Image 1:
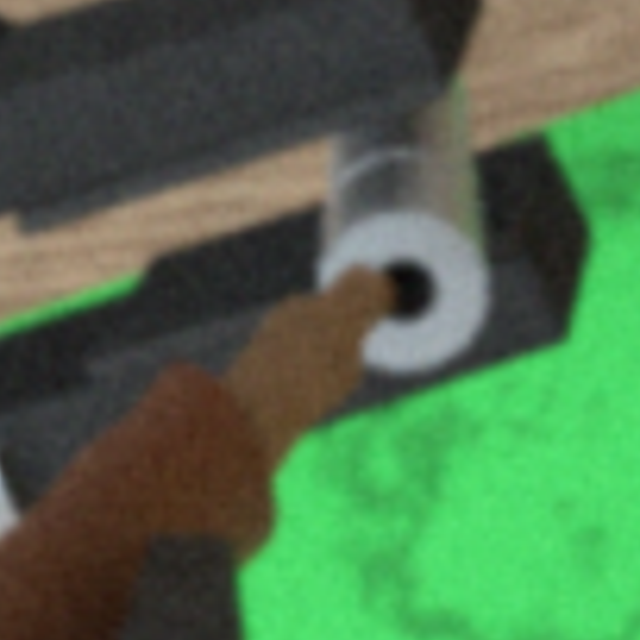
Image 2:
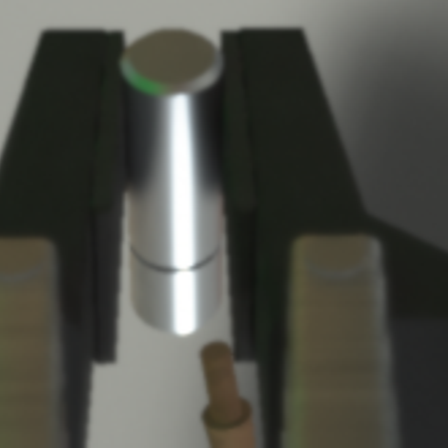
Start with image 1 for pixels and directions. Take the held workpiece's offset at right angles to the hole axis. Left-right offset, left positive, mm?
2 mm
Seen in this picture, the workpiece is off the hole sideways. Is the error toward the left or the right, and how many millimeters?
Toward the left, 2 mm
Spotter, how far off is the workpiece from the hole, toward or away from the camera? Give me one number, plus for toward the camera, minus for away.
+4 mm
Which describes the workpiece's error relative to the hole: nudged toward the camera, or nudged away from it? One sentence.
It's nudged toward the camera.
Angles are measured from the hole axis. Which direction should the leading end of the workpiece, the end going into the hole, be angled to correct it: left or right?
left
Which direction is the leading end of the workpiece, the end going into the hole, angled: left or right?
right
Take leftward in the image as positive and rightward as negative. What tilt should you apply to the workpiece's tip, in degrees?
19.2°
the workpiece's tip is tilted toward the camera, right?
no
